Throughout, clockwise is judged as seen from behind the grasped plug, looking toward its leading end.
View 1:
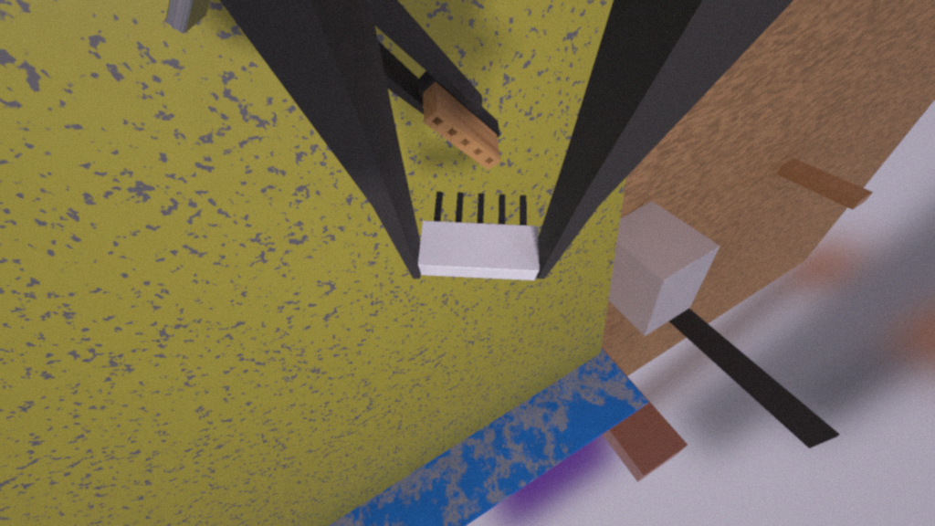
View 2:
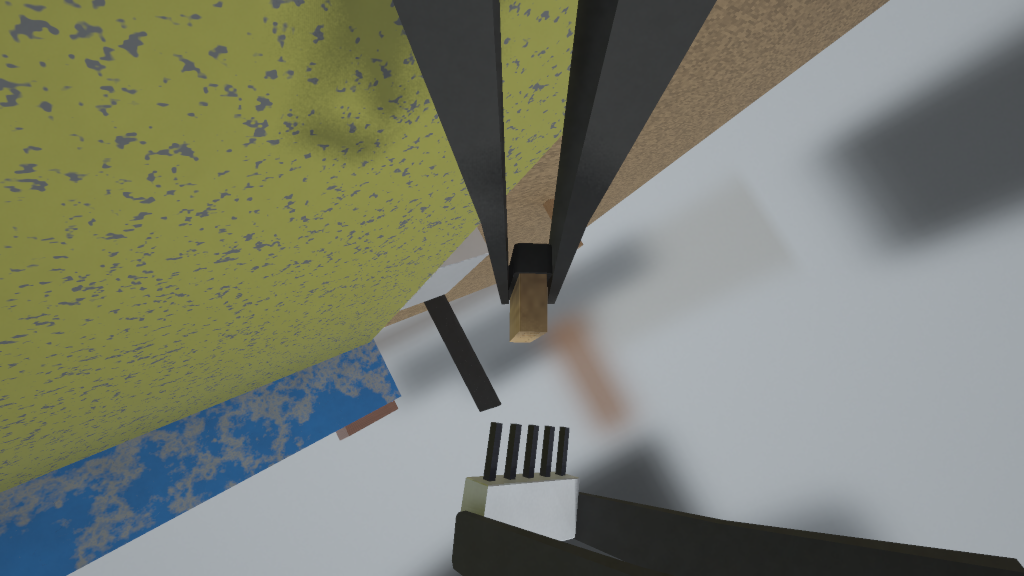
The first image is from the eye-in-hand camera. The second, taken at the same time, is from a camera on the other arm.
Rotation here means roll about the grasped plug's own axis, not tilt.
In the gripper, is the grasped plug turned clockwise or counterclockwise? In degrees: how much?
0°
